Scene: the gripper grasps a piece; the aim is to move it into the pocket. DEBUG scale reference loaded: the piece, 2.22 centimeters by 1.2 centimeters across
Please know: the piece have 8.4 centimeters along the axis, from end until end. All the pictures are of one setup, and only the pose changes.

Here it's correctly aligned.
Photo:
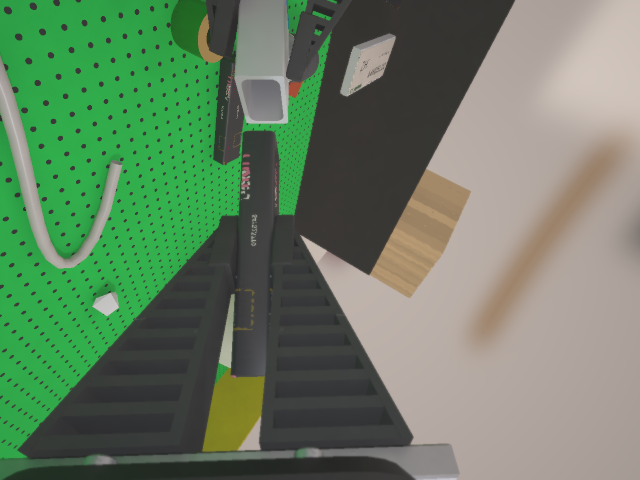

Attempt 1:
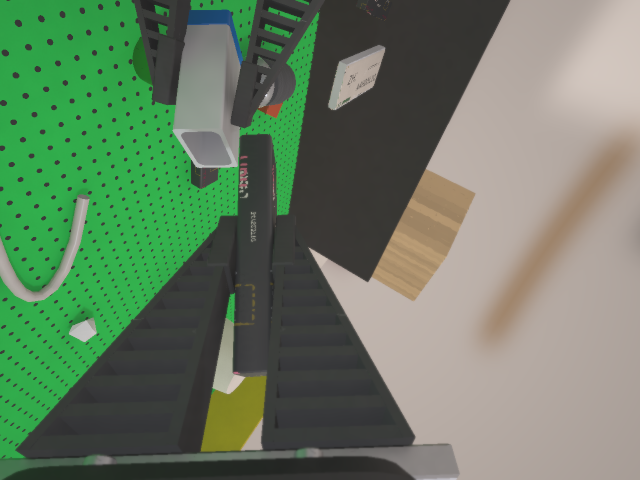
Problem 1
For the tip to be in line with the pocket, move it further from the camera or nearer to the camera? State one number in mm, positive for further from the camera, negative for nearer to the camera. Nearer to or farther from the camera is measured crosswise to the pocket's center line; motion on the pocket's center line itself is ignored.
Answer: 7.6
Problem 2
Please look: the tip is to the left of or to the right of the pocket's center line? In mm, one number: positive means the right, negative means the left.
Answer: 20.1
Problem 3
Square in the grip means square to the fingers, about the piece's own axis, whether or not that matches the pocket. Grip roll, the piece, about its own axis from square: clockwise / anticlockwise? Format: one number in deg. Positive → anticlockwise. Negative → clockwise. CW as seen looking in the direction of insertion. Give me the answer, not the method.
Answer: 0
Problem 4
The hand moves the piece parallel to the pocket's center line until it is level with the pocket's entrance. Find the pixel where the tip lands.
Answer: x=259, y=145
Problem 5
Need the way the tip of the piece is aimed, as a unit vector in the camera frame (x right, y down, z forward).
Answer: [-0.06, -0.92, 0.40]
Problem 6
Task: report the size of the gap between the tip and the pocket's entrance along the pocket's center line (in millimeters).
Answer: 2.8

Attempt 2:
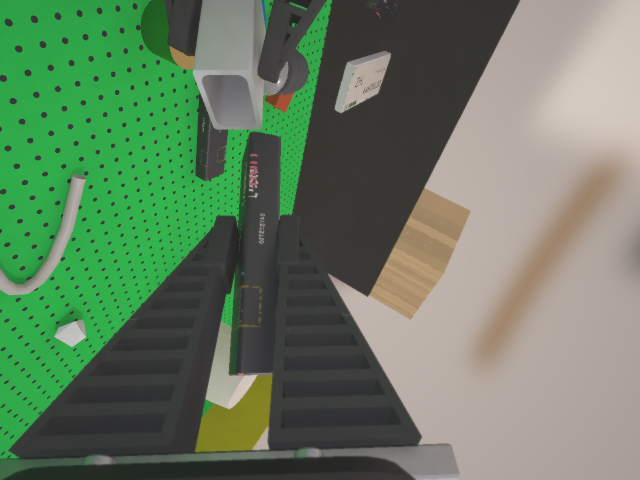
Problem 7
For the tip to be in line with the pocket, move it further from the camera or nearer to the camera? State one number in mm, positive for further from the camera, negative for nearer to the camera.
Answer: -17.1
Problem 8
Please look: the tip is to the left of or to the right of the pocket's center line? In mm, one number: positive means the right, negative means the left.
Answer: 11.9
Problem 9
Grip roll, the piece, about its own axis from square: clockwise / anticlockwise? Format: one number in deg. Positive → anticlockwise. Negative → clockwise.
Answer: -18
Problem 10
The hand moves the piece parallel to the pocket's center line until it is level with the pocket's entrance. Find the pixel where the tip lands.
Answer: x=261, y=136
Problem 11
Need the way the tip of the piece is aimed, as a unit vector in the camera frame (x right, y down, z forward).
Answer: [-0.02, -0.93, 0.36]
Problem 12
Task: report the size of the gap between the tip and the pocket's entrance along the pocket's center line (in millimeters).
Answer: 6.1

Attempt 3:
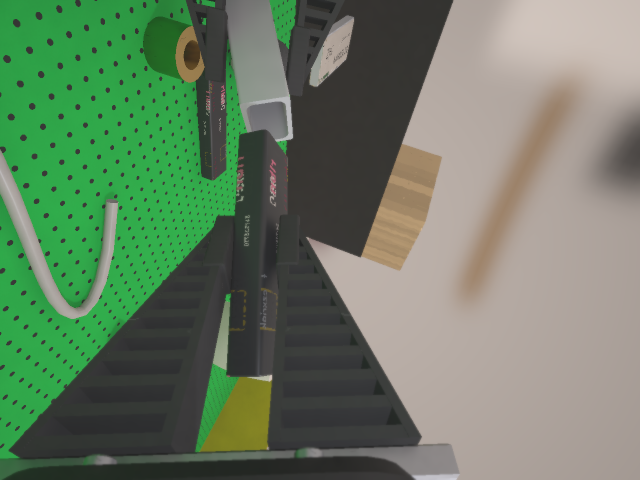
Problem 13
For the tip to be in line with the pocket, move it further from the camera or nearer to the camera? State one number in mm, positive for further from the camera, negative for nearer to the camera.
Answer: 0.3
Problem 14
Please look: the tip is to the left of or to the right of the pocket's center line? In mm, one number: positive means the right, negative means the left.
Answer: -3.3
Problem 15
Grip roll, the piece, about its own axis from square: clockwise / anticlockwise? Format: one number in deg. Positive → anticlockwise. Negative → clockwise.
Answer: 18
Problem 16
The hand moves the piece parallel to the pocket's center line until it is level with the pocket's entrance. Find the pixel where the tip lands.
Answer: x=260, y=124
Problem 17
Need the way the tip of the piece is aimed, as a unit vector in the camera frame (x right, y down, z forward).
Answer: [-0.02, -0.95, 0.30]
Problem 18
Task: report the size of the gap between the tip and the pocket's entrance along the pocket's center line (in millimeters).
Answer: 10.4

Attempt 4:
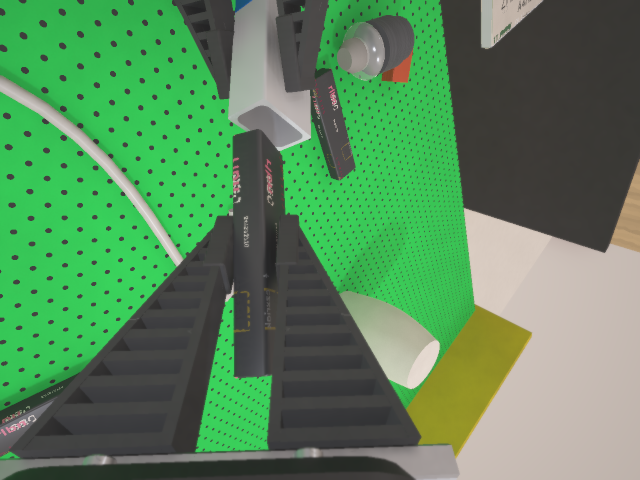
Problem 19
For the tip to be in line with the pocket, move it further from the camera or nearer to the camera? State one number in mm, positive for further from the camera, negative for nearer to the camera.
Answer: -4.4
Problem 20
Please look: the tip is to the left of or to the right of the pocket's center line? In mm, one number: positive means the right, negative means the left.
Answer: -4.6
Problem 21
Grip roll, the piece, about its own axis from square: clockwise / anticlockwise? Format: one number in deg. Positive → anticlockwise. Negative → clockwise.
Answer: 18
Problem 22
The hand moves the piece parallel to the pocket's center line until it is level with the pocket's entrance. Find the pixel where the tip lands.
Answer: x=259, y=134
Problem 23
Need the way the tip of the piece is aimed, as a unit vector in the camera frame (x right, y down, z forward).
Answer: [-0.08, -0.95, 0.29]
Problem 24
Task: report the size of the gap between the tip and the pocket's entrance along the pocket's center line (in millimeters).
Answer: 5.7

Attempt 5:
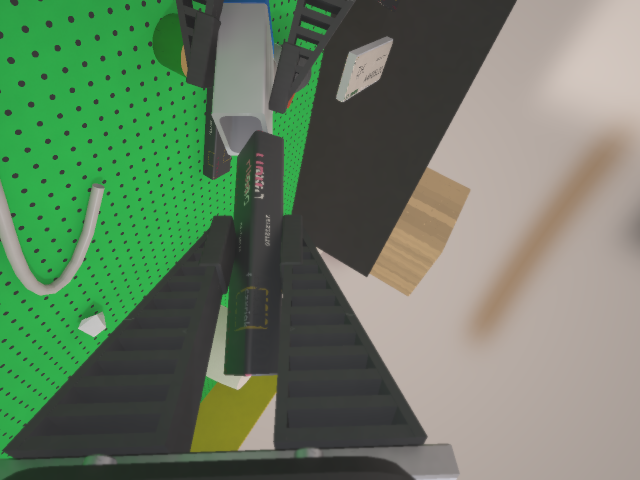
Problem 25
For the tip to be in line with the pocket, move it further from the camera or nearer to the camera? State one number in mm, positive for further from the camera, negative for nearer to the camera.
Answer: -2.1
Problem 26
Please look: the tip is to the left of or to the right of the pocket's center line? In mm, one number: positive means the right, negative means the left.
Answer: 6.0
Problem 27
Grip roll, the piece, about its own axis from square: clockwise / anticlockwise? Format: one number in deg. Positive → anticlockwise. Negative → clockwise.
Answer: -29
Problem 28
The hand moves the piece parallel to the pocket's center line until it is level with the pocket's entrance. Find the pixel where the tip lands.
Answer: x=260, y=140
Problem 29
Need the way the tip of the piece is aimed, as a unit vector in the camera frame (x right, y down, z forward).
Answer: [-0.02, -0.94, 0.33]
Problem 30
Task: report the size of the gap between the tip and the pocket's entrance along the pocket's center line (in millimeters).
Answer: 3.4

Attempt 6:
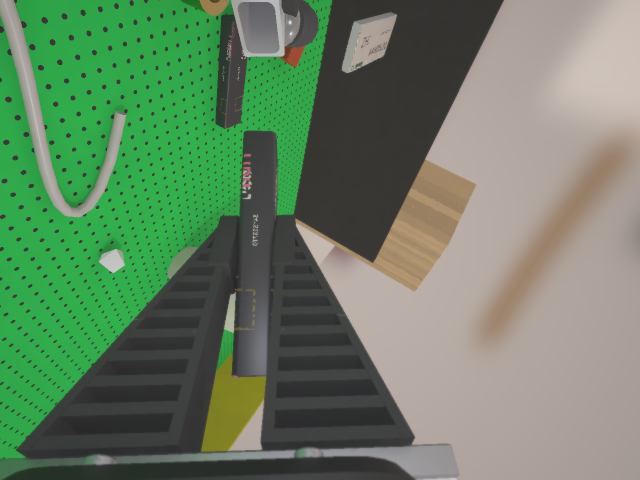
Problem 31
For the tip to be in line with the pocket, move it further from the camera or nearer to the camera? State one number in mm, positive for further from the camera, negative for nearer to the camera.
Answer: -4.5
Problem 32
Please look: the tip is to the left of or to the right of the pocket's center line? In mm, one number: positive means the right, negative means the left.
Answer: 2.4
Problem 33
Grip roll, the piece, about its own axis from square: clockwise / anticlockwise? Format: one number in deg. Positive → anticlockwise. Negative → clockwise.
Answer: -3
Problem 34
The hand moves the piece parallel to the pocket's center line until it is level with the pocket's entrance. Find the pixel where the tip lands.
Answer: x=265, y=39
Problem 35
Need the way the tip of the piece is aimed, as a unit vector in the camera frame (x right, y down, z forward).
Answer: [-0.02, -0.95, 0.30]
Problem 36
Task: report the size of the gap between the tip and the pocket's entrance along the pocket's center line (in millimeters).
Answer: 54.2

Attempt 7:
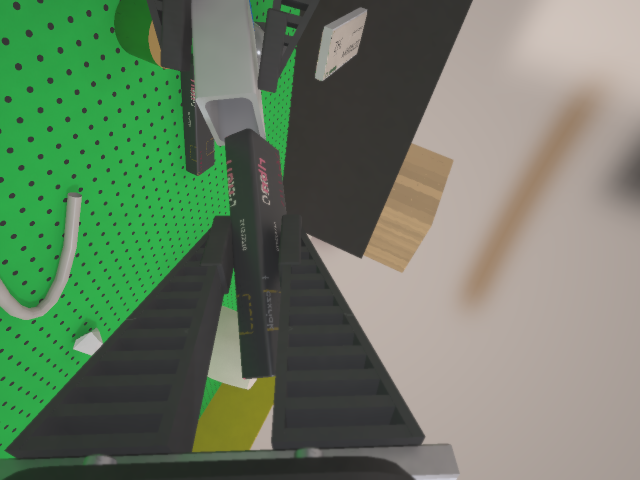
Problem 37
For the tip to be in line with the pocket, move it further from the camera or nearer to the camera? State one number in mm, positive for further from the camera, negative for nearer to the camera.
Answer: -14.8
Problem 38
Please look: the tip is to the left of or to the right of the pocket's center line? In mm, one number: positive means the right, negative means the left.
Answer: 5.9
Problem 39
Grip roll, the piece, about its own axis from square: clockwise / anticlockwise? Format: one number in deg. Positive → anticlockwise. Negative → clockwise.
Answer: 26
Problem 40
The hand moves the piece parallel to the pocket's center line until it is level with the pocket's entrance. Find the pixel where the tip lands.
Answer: x=253, y=143
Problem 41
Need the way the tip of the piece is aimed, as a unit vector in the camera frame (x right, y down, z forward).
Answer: [-0.13, -0.96, 0.25]
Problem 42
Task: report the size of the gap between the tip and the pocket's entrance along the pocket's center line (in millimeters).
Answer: 0.4
